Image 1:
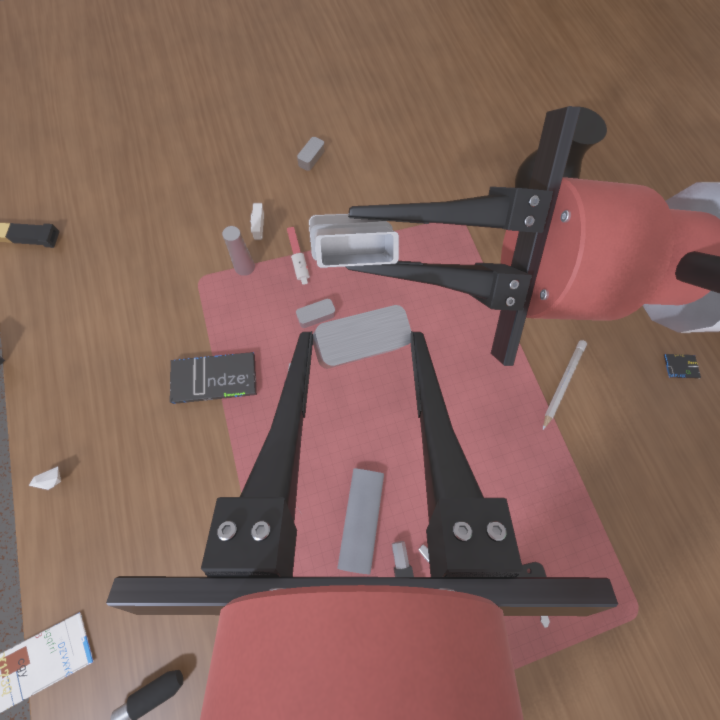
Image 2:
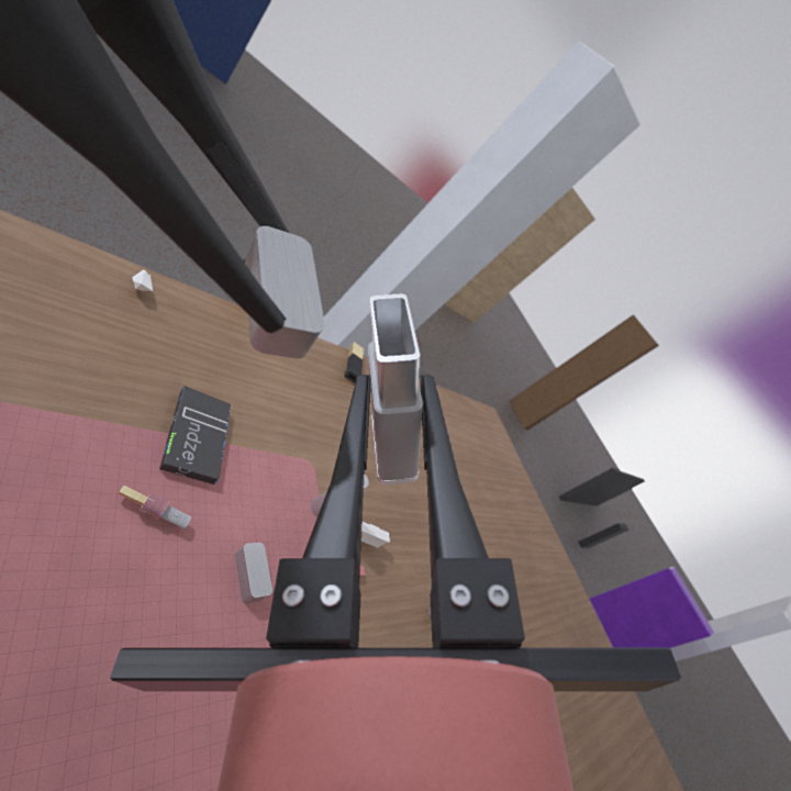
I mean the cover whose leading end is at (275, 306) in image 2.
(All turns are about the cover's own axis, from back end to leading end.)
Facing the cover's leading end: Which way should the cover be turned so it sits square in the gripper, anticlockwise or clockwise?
anticlockwise
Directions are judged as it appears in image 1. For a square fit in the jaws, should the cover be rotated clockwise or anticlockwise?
clockwise
